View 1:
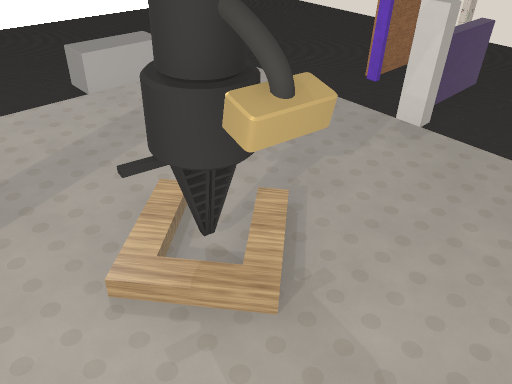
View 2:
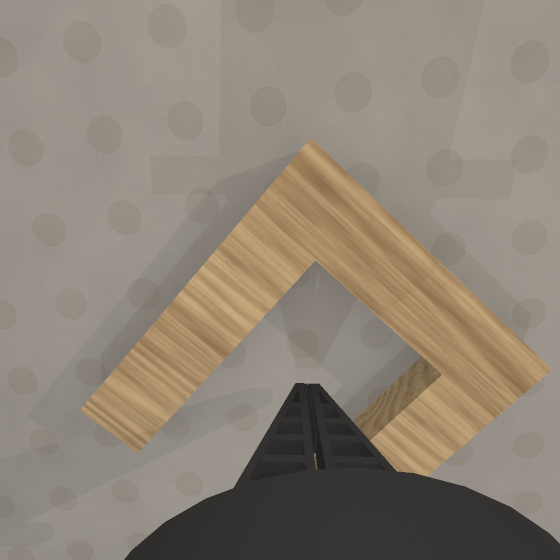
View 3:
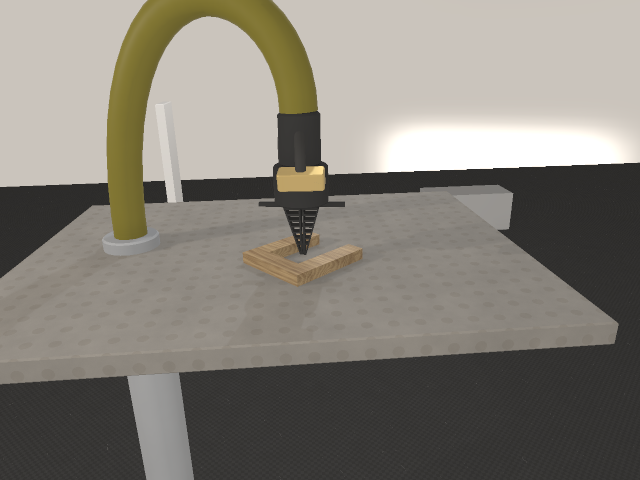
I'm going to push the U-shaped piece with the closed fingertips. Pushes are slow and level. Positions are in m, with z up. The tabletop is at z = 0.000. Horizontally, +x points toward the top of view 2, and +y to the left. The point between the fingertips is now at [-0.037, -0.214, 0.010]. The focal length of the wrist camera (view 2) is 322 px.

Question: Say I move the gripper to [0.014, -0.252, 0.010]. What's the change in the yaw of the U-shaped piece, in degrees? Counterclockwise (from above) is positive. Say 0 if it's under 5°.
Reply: 0
